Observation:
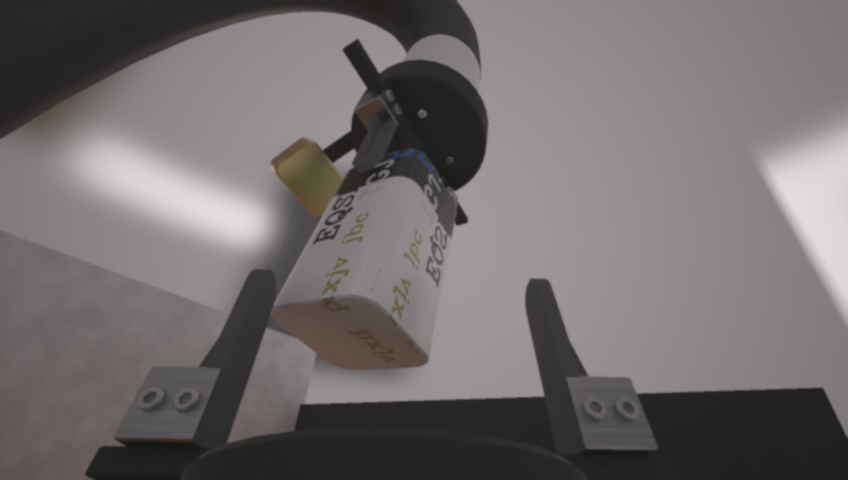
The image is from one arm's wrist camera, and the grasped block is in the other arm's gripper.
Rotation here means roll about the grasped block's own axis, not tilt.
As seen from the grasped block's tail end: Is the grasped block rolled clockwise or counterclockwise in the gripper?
Counterclockwise
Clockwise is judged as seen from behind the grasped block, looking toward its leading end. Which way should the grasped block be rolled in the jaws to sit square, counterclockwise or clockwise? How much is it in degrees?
Clockwise, 3°
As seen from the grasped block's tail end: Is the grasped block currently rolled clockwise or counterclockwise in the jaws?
Counterclockwise
